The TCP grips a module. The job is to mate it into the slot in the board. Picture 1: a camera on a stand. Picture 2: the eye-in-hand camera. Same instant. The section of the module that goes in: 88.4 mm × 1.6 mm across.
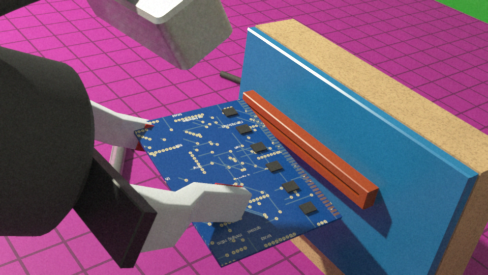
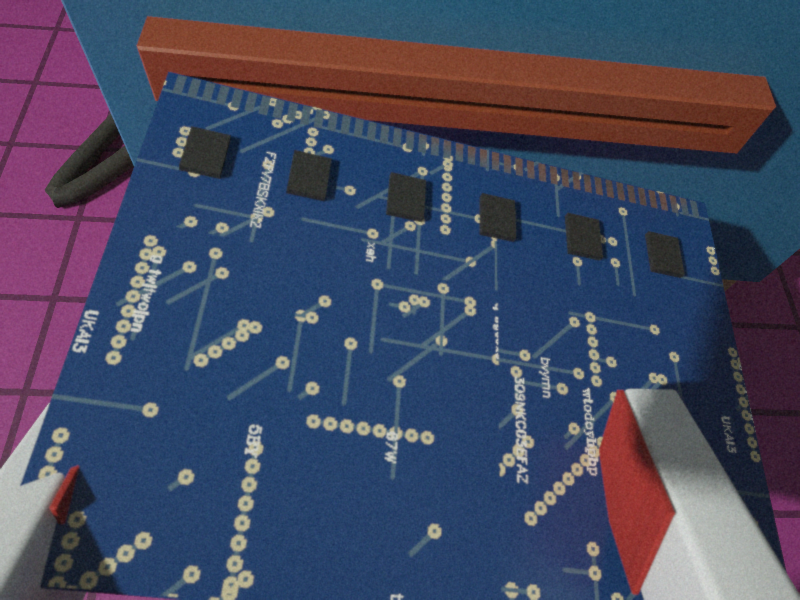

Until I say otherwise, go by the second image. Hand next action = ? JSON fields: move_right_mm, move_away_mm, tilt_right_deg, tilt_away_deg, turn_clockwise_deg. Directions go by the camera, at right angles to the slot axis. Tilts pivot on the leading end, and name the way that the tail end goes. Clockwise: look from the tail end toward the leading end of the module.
{"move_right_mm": 0.2, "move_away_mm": -3.0, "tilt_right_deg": 2, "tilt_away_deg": 0, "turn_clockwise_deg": -10}
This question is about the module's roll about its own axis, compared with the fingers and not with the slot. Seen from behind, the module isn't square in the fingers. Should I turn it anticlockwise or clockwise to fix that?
anticlockwise
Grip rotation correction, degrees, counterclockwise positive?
+14°
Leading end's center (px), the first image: (288, 153)
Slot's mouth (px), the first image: (297, 145)
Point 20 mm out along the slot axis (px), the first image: (266, 155)
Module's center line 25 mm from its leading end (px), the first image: (247, 166)
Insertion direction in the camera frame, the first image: [0.80, -0.24, 0.54]
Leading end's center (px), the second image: (459, 145)
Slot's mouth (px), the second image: (460, 105)
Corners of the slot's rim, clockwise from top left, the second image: (185, 75), (722, 125), (716, 133), (188, 85)
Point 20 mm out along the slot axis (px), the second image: (461, 207)
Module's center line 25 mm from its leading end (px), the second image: (455, 281)
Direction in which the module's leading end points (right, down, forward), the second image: [0.07, -0.87, 0.48]
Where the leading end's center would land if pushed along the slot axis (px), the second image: (458, 119)
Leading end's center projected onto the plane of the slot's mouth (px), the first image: (296, 150)
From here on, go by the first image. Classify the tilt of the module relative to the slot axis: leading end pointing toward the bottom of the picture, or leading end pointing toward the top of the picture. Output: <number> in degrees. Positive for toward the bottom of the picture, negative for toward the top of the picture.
+1
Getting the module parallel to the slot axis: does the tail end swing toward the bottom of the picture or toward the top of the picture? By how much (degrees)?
1 degree down
